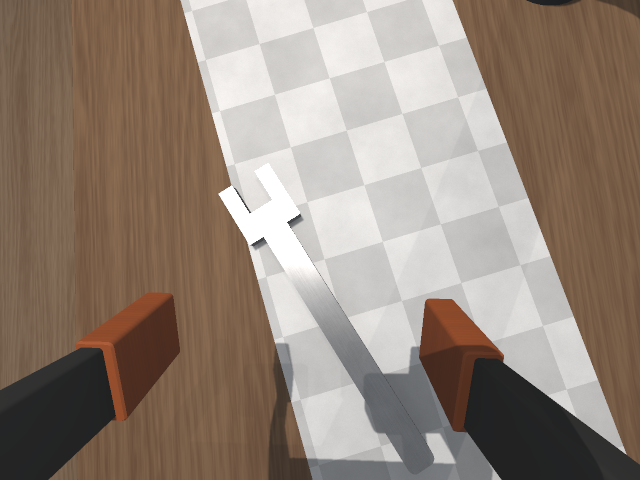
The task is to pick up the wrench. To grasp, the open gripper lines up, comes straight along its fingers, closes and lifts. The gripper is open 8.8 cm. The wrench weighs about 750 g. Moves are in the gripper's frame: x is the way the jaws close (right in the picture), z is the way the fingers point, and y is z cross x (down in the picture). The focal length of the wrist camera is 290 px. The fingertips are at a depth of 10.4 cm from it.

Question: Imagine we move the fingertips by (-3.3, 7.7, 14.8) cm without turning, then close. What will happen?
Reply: A finger hits the wrench on the way in.
